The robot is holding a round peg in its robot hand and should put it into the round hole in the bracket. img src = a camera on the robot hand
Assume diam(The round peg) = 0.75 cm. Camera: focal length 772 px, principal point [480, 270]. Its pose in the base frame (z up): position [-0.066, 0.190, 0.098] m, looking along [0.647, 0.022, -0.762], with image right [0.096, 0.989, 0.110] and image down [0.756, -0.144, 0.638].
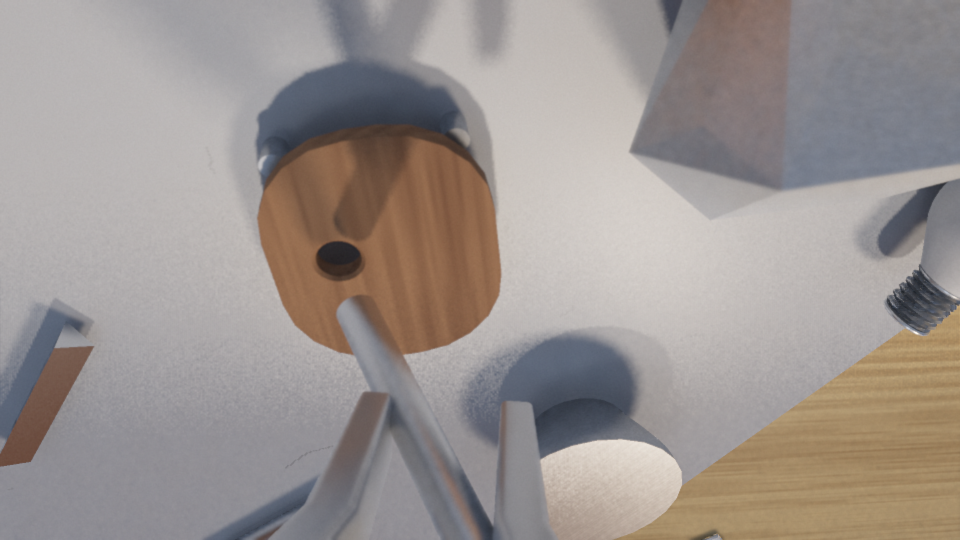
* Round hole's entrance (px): [338, 261]
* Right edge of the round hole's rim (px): [361, 261]
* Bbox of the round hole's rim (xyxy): [315, 243, 361, 278]
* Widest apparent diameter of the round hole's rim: 46 px
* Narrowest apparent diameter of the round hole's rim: 35 px
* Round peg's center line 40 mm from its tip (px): [444, 487]
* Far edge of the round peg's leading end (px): [355, 324]
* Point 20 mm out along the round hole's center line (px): [335, 333]
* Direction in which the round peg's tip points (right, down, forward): [-0.43, -0.63, 0.65]
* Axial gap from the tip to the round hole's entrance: 12.2 mm
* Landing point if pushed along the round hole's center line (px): [356, 267]
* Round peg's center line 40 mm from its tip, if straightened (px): [352, 498]
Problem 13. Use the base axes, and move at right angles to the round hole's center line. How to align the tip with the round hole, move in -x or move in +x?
-x
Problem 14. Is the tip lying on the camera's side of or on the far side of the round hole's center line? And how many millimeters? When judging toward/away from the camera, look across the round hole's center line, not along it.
Far side, 1.5 mm
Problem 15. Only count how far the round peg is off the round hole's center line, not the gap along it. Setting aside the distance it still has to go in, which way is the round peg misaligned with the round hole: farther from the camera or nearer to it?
Farther
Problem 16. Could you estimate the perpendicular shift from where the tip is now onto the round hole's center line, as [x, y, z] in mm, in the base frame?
[-2.3, -3.1, 0.0]
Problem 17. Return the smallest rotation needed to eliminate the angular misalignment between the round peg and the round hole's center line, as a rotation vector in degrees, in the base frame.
[19, -6, 0]
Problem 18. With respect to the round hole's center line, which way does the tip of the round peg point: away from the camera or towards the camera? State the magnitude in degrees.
Towards, 1 deg
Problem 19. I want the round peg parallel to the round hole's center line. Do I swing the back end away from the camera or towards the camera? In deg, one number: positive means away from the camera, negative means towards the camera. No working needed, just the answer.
-1
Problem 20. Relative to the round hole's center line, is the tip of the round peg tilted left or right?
Left
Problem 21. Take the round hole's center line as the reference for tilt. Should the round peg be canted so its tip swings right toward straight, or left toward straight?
Right
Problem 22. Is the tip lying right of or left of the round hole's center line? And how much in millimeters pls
Right, 3.5 mm
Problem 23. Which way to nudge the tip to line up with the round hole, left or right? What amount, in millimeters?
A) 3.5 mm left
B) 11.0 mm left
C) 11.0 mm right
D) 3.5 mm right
A
